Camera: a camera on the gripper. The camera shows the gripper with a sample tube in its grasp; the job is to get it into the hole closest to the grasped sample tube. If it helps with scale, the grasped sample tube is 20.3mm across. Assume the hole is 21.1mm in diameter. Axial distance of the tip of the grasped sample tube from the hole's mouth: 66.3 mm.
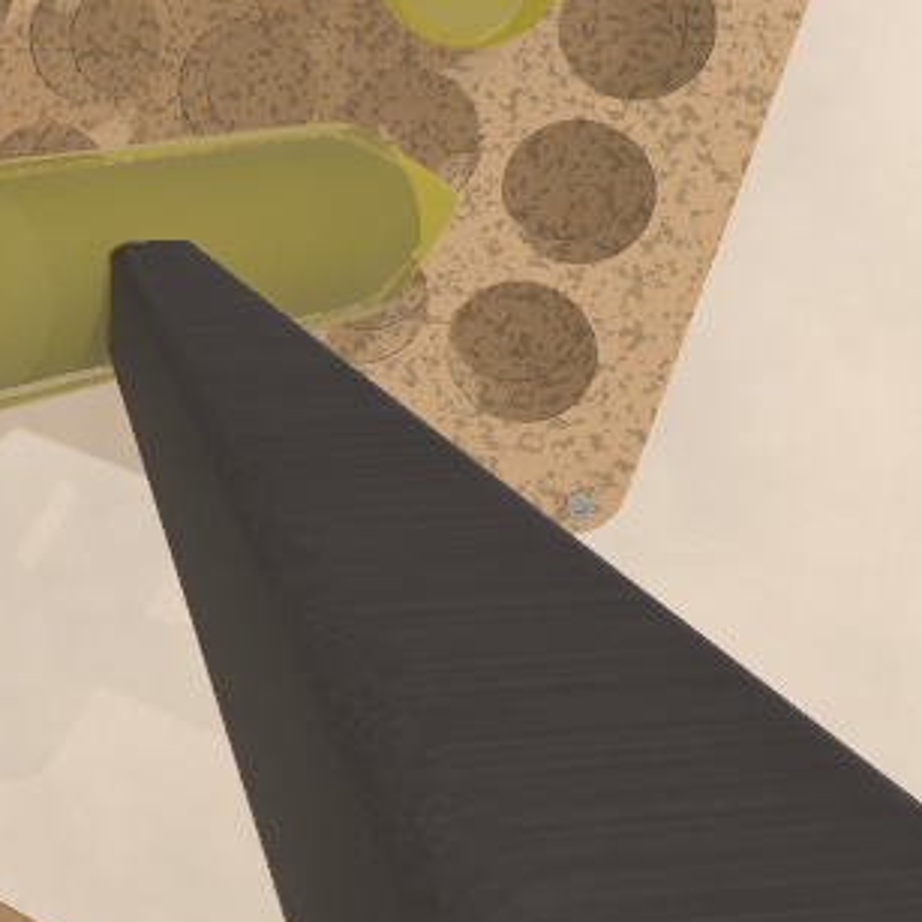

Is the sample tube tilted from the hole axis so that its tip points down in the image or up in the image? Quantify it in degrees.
2 deg up

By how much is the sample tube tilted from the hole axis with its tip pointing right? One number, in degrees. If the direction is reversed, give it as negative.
33

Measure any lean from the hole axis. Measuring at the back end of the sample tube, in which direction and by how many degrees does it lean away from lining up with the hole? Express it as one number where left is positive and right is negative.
+33°

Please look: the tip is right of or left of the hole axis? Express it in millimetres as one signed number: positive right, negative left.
4.4

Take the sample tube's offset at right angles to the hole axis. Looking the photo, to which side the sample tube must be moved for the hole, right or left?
Left

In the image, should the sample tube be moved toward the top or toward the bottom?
Top
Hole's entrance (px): [408, 138]
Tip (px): [436, 202]
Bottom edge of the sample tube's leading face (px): [437, 225]
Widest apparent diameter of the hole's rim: 147 px
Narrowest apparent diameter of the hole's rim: 141 px
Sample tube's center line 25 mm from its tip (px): [293, 228]
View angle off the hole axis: 4 deg
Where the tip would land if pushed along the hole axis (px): [439, 158]
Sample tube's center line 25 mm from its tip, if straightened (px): [435, 227]
